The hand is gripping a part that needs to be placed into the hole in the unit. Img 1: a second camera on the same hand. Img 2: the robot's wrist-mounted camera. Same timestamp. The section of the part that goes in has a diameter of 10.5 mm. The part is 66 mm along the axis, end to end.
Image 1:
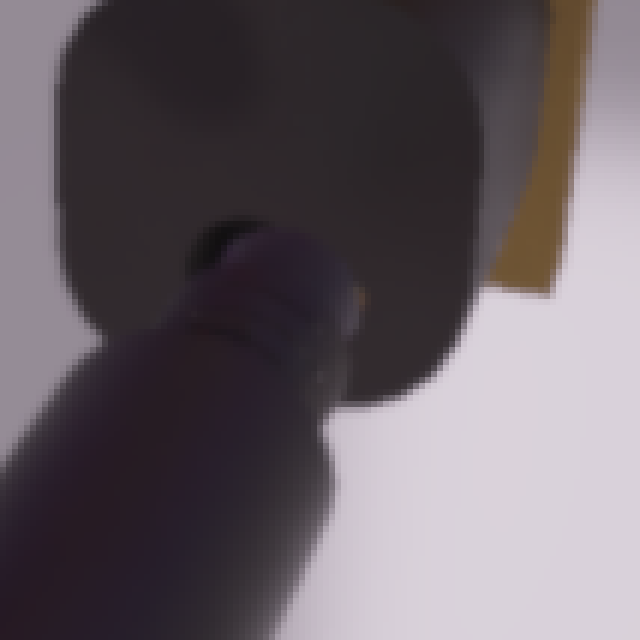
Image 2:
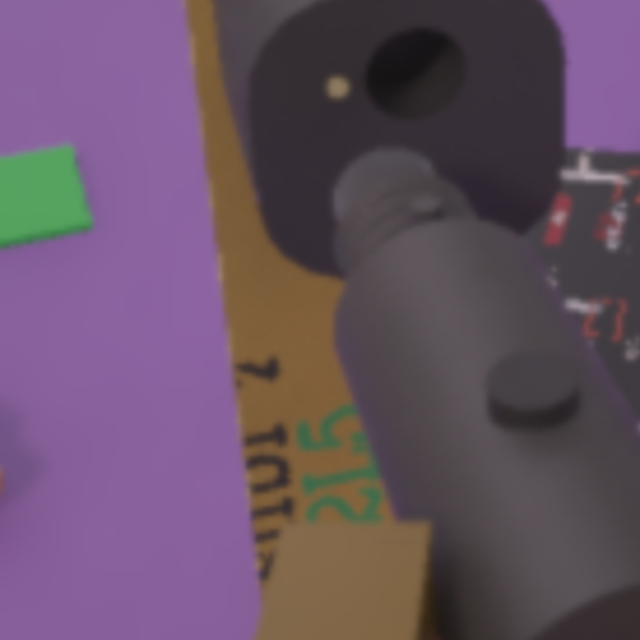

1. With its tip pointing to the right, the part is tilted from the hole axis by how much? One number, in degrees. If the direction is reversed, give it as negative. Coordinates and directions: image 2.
-2

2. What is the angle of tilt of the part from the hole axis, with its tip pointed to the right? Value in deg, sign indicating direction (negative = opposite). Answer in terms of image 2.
-2

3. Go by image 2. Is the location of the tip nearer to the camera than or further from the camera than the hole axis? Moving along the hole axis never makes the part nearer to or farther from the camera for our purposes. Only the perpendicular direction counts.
further

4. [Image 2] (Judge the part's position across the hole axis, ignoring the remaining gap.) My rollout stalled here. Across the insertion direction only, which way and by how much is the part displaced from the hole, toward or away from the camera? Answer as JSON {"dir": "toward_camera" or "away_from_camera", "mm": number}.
{"dir": "away_from_camera", "mm": 3.9}

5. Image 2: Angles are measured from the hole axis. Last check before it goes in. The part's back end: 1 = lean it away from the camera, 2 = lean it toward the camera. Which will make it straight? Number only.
1

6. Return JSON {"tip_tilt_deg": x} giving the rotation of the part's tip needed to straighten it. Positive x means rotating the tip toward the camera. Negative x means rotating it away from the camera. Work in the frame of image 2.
{"tip_tilt_deg": 2}
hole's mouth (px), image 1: [250, 281]
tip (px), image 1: [288, 291]
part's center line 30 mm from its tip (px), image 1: [147, 534]
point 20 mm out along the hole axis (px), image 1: [169, 405]
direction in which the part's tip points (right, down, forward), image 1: [0.33, -0.52, 0.79]
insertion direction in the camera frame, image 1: [0.32, -0.48, 0.82]
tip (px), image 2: [385, 194]
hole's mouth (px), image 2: [416, 74]
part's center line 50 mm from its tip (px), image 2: [545, 530]
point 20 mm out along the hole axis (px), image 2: [466, 172]
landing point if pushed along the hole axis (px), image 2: [360, 134]
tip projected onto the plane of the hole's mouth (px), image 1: [330, 222]

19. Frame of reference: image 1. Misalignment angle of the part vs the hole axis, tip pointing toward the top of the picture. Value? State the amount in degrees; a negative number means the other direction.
3

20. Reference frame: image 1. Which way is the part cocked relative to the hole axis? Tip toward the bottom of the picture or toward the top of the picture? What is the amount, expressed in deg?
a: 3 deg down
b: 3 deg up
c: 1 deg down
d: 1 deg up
b
